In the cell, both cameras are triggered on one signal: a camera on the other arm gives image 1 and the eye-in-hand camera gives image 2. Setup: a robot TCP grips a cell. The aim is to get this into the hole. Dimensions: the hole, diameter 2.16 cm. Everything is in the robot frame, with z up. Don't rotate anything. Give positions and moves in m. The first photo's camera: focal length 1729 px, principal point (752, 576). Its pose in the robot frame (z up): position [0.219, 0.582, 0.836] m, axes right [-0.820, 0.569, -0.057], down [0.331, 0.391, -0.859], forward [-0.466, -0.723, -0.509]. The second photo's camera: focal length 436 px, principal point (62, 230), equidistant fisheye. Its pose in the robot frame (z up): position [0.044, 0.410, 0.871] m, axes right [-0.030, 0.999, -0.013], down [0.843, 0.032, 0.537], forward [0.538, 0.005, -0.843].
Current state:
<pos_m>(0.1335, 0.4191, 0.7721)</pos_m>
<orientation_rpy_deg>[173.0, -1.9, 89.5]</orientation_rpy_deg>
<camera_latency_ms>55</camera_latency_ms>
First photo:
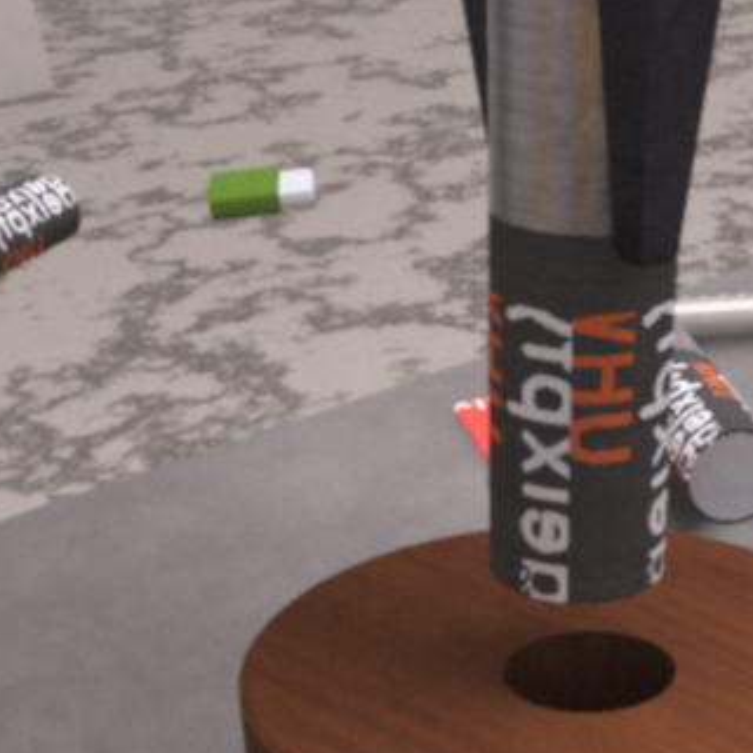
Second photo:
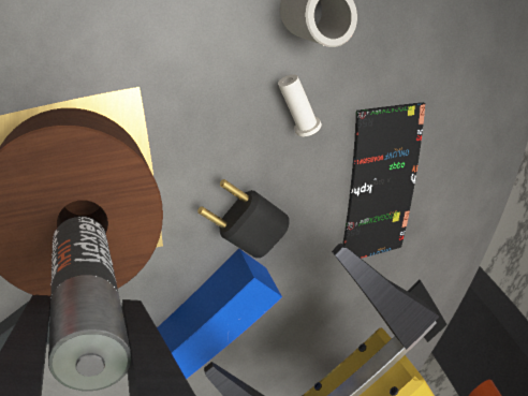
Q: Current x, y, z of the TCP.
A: (0.1335, 0.4191, 0.7721)

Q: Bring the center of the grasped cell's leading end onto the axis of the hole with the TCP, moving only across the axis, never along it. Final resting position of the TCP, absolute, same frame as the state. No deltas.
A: (0.1325, 0.4201, 0.7720)

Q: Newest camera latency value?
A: 55 ms
